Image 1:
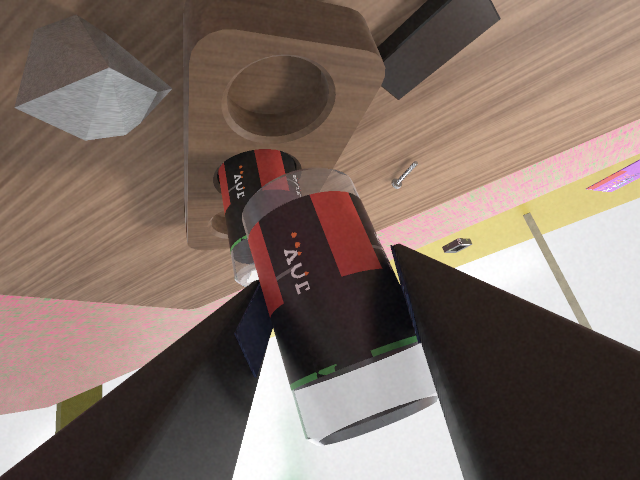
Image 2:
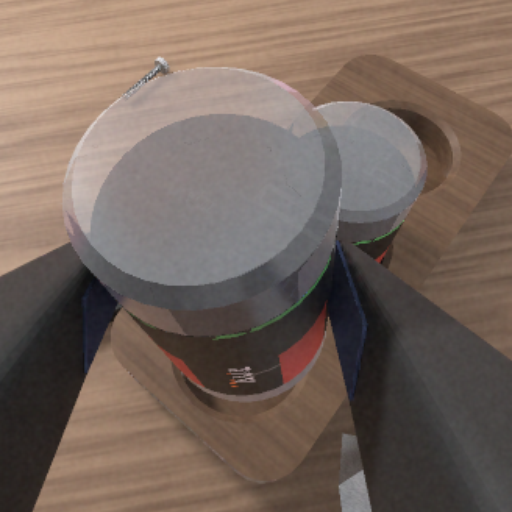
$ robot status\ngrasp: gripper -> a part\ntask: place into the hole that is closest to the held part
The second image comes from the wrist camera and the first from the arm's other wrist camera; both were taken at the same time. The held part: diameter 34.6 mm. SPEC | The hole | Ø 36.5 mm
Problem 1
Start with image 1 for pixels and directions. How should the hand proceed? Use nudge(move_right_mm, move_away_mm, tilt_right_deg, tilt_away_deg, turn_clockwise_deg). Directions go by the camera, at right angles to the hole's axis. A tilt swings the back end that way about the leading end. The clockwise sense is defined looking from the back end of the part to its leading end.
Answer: nudge(2.2, 3.4, -6, 1, 0)
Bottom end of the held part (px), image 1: (297, 201)
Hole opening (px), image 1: (280, 105)
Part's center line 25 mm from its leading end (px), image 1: (325, 275)
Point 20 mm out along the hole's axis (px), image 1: (291, 150)
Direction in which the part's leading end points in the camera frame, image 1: [-0.33, -0.86, 0.39]
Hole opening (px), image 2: (240, 347)
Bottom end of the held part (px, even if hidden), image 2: (245, 319)
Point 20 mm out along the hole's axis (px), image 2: (240, 328)
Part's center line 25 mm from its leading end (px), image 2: (231, 277)
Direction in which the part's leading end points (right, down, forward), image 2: [0.15, 0.49, 0.86]
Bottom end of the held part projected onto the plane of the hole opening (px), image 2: (244, 361)
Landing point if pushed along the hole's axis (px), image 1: (272, 99)
